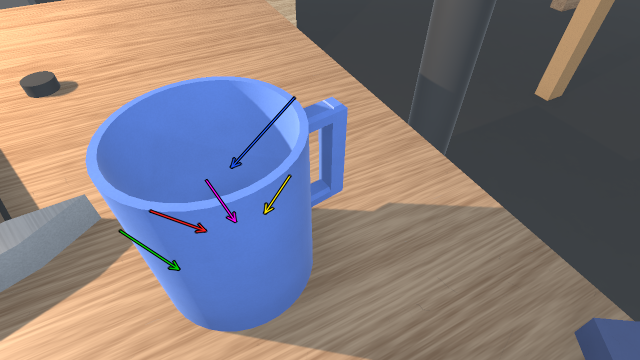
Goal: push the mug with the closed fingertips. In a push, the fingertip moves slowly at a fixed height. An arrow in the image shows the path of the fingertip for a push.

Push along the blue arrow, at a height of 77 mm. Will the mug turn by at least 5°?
Yes
